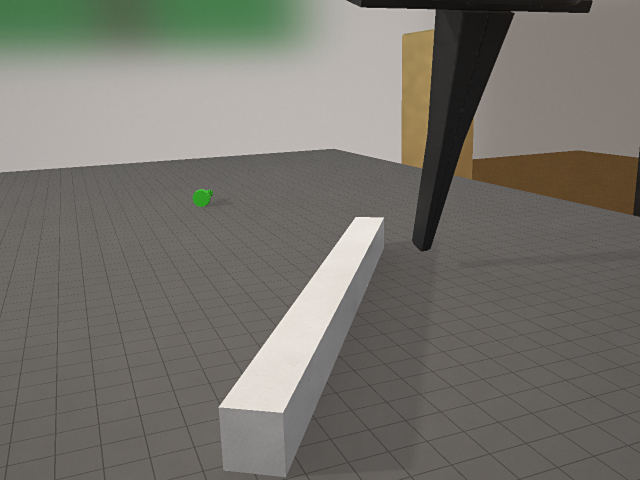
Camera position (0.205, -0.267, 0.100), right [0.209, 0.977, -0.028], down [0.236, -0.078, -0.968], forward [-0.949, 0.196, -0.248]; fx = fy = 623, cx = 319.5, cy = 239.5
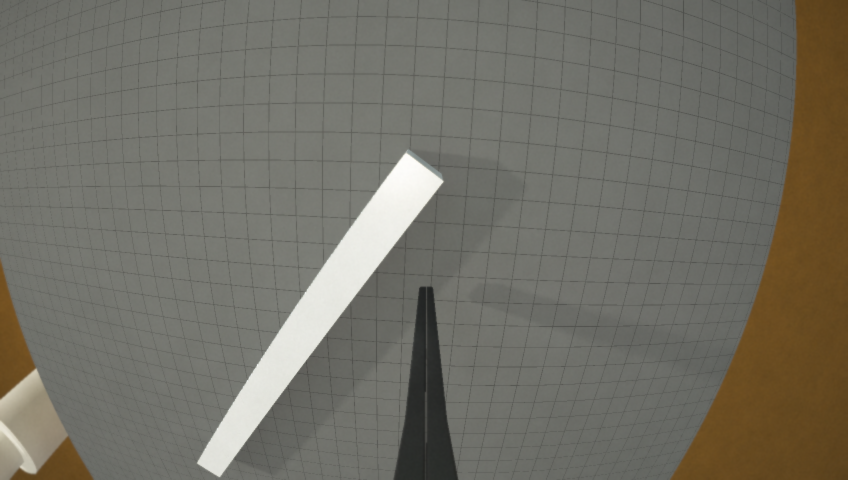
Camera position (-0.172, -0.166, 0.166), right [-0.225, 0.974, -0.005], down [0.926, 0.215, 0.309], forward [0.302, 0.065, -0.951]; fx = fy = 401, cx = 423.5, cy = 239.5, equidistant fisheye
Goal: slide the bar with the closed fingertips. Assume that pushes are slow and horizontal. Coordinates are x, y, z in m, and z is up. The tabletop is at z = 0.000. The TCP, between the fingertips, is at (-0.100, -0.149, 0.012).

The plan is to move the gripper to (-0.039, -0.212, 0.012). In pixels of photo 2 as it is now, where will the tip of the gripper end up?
(275, 371)

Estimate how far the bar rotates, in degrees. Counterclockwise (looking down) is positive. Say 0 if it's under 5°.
0

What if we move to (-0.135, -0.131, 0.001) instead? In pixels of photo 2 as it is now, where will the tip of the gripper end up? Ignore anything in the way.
(485, 217)
